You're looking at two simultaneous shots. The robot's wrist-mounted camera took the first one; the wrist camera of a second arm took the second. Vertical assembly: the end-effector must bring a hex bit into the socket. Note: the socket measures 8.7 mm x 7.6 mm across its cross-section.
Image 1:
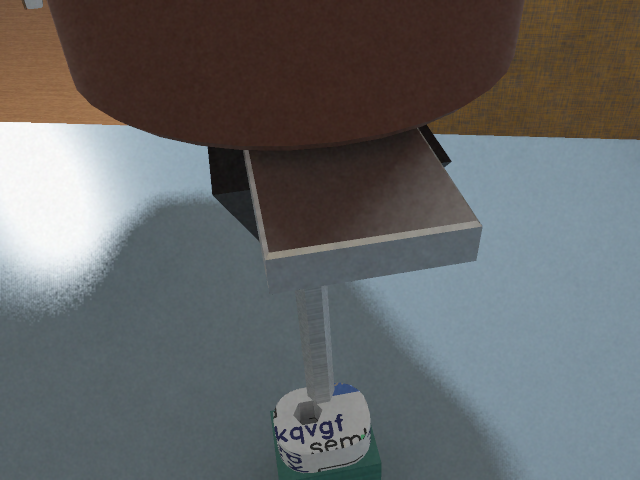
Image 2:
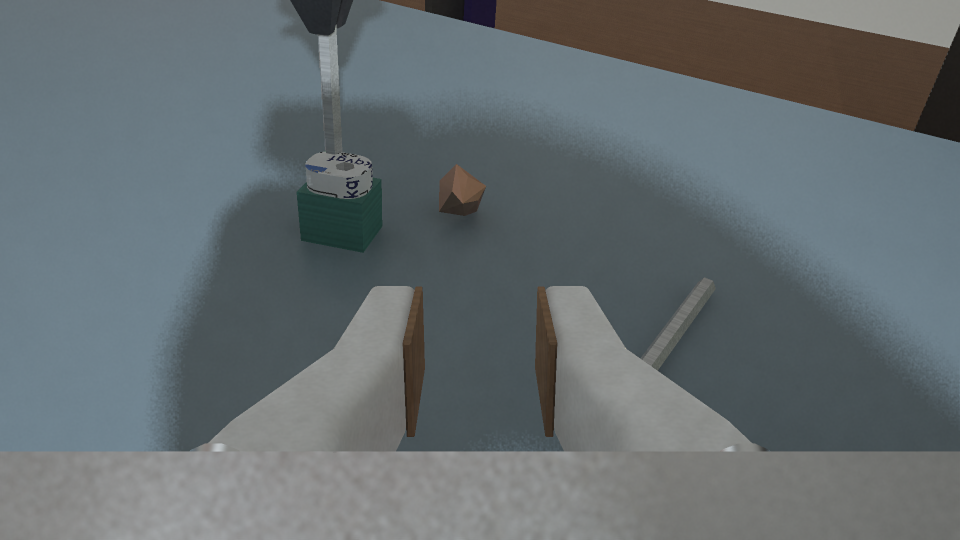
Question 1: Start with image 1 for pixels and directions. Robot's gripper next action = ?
Shift the hex bit 0.004 m left and 0.001 m toward the camera. Then guide it straight in.
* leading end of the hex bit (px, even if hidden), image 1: (321, 393)
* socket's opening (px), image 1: (307, 412)
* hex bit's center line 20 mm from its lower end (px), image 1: (316, 349)
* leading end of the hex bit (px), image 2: (333, 151)
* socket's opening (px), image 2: (345, 166)
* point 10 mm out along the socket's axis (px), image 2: (344, 145)
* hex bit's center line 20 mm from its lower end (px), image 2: (331, 106)
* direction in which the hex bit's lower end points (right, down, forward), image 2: [-0.06, 0.82, 0.56]
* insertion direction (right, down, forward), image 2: [-0.06, 0.82, 0.56]
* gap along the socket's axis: 0.007 m
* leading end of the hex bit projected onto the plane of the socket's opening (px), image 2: (334, 165)
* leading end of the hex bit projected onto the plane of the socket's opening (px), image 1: (322, 407)
